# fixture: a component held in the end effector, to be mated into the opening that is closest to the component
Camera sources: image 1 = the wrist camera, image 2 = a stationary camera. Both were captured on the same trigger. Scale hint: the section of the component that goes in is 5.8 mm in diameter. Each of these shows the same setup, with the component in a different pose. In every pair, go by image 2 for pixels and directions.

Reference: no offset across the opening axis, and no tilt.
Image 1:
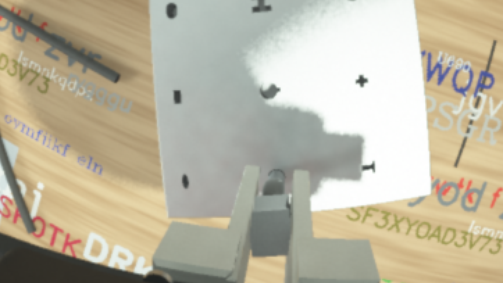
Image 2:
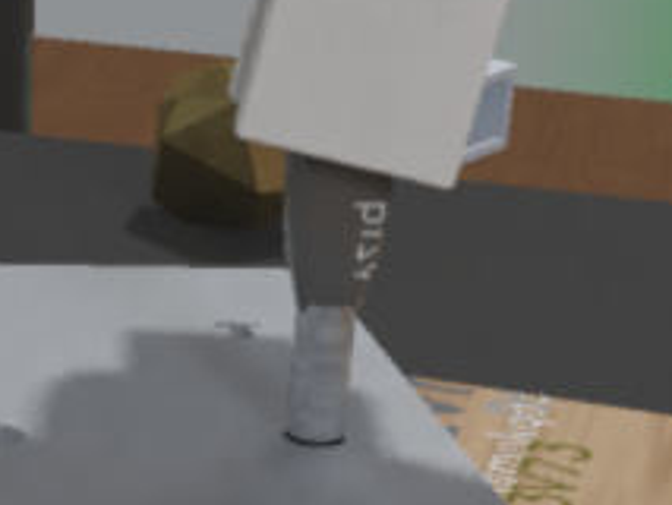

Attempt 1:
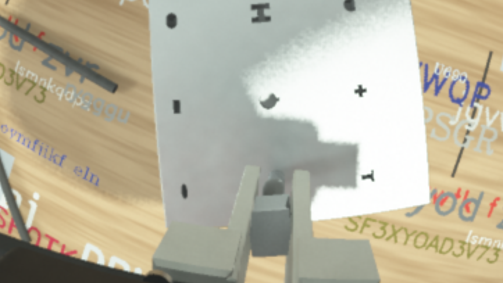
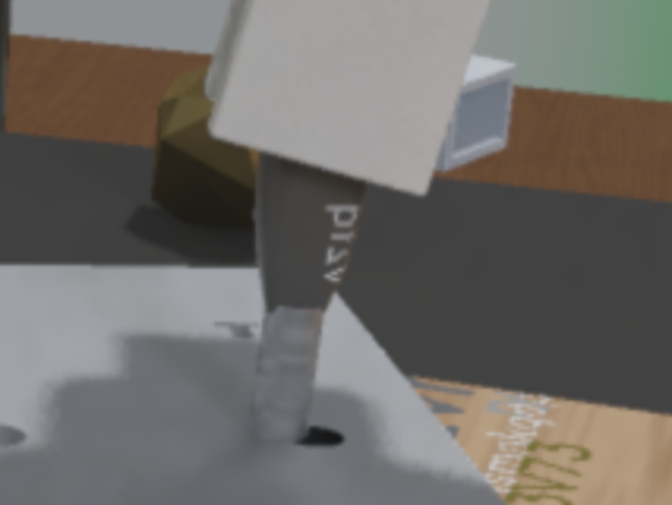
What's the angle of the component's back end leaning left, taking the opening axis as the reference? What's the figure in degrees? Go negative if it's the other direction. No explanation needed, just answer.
-2
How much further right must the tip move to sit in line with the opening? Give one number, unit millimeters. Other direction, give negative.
3.5
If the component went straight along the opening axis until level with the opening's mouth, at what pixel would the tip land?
(277, 434)

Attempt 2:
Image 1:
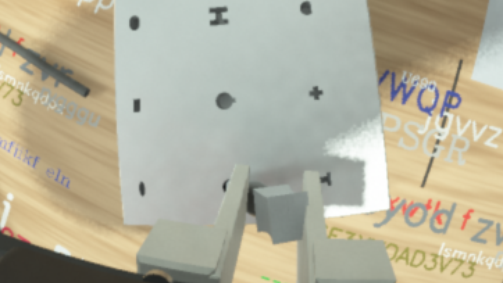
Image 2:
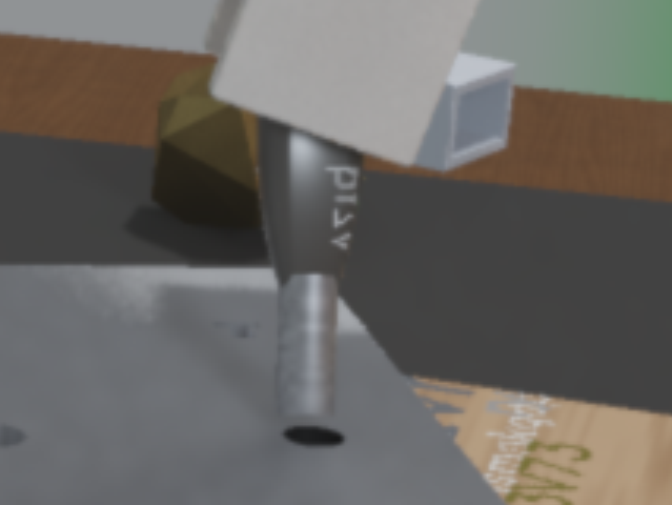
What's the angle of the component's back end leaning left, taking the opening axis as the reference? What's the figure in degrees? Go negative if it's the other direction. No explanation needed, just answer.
4
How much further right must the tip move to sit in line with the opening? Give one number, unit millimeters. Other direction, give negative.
1.0
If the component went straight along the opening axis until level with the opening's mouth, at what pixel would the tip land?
(303, 431)

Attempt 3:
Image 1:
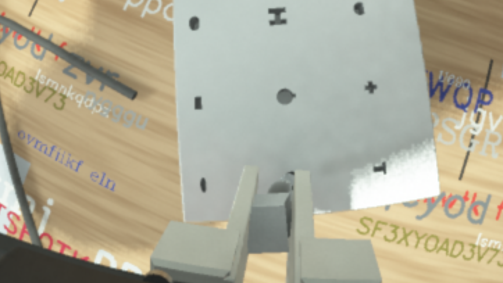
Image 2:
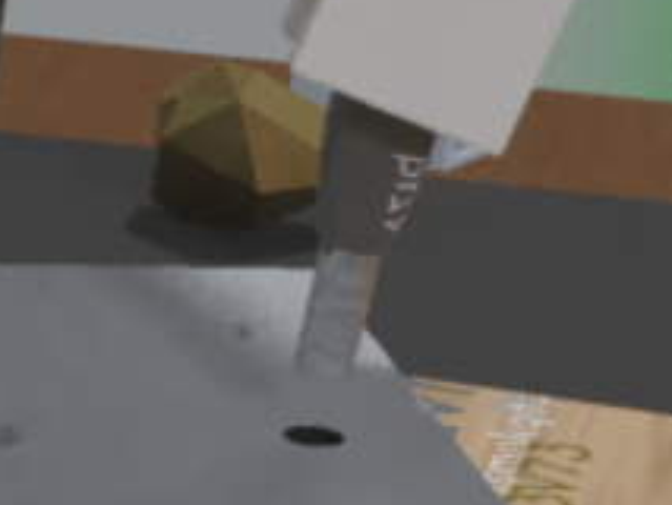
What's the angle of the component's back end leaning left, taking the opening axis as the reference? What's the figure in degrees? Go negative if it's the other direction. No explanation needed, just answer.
-7
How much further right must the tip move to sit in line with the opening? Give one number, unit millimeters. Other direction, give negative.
-0.2
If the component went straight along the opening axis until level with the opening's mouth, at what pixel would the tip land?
(315, 441)

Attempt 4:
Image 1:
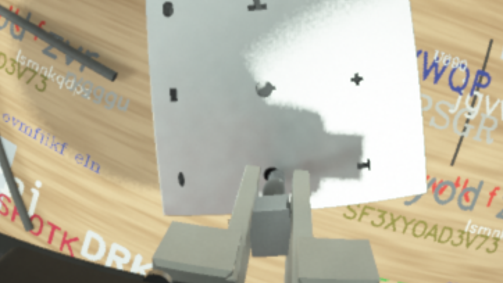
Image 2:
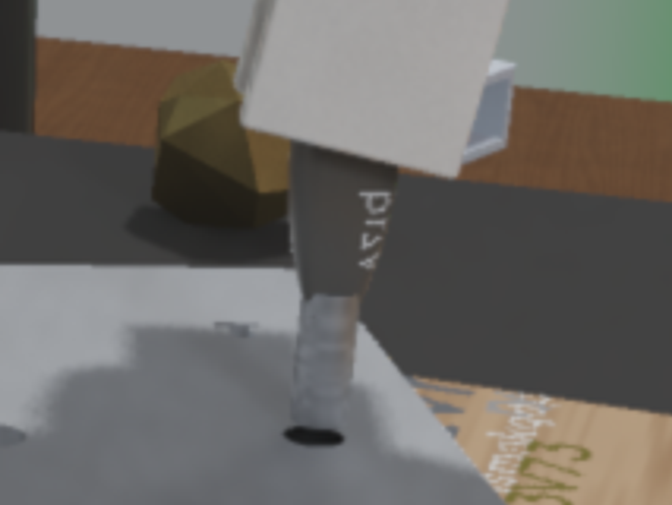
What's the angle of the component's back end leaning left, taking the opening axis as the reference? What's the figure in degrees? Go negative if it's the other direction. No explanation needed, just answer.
0
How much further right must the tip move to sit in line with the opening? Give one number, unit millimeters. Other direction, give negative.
-0.3
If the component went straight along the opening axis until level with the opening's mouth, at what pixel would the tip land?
(317, 430)

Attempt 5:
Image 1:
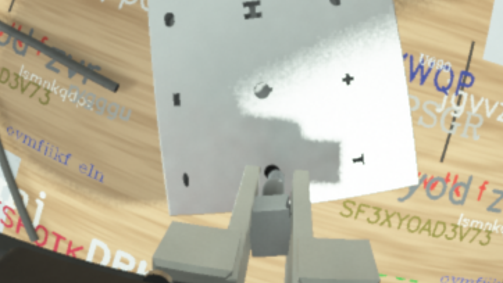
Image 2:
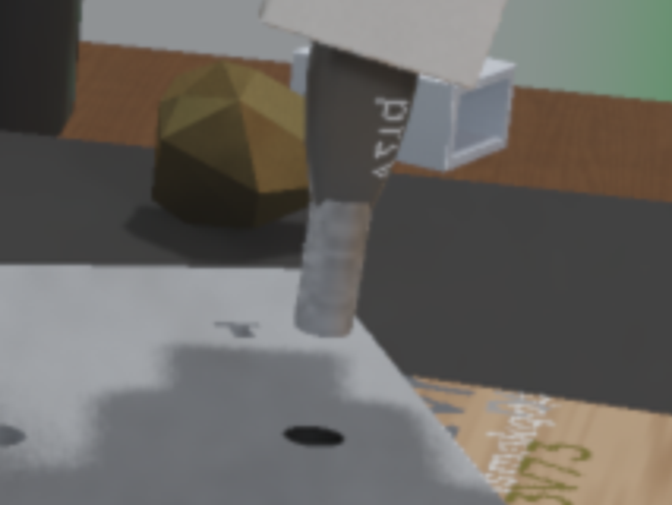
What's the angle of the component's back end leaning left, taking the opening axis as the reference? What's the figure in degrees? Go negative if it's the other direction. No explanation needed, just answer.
-3
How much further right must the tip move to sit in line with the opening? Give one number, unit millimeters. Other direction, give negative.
0.2
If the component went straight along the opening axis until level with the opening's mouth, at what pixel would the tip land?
(312, 430)
